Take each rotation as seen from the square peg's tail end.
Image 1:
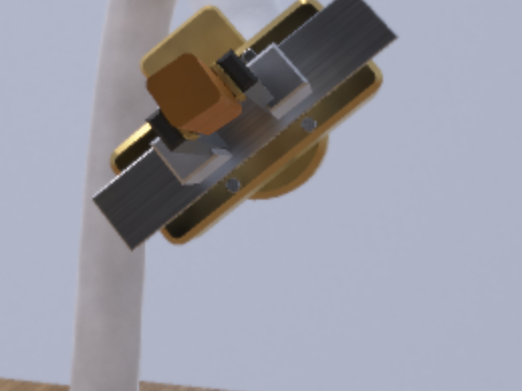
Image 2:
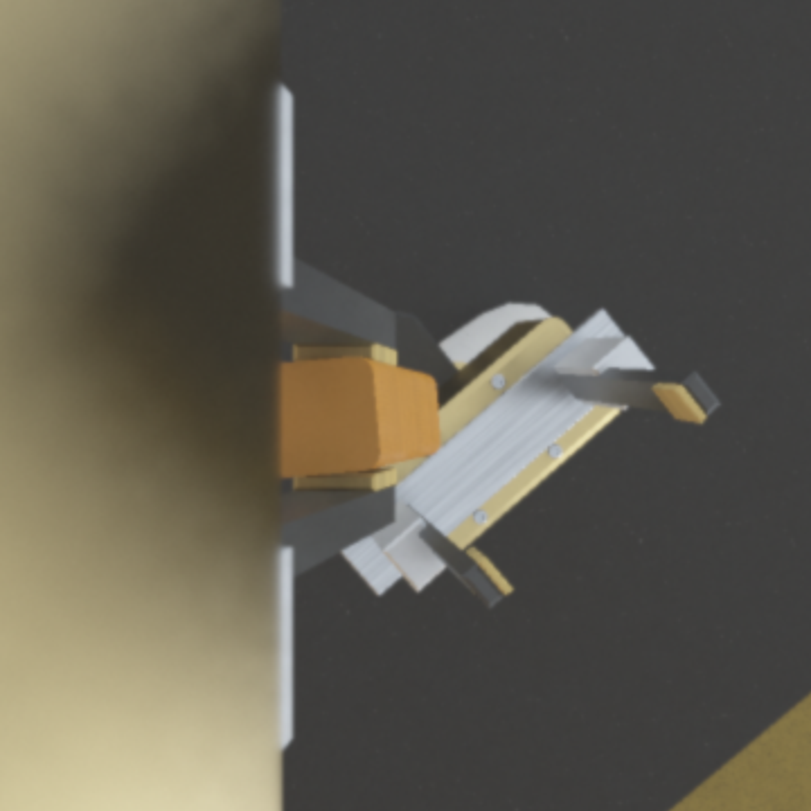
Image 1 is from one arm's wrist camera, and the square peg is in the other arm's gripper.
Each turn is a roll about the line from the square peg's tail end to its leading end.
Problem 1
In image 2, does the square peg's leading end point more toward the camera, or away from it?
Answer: Away

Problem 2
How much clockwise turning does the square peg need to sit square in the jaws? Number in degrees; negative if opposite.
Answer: 5
